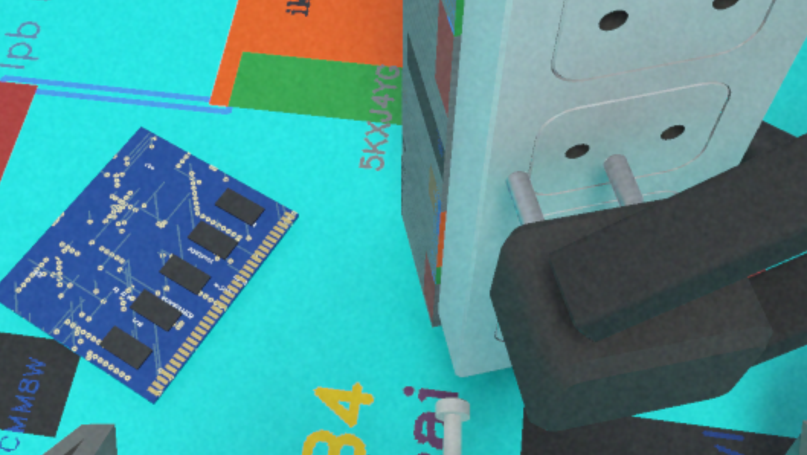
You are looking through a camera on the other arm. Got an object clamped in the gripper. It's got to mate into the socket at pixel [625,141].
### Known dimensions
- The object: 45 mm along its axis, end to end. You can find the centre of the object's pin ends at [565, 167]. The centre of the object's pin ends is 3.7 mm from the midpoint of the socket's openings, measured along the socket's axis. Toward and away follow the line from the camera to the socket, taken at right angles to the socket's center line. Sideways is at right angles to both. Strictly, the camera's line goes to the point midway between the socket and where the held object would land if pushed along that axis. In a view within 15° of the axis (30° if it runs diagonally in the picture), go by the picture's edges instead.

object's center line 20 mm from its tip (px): [601, 260]
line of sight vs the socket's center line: 61°
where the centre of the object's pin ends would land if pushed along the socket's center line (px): [559, 151]
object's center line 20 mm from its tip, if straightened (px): [600, 261]

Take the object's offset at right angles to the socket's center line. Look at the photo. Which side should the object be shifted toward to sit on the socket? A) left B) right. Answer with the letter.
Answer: B

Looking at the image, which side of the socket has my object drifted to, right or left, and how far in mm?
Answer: Left, 12 mm

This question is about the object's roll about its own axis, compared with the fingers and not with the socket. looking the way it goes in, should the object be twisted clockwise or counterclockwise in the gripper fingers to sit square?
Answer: counterclockwise

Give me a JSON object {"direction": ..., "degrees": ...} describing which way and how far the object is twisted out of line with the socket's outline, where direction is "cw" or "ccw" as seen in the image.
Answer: {"direction": "cw", "degrees": 3}

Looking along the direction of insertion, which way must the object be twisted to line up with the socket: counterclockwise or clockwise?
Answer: counterclockwise

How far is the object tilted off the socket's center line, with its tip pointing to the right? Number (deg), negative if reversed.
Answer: 0

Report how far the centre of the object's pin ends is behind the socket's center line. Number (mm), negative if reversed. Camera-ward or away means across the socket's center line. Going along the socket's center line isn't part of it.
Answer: -6
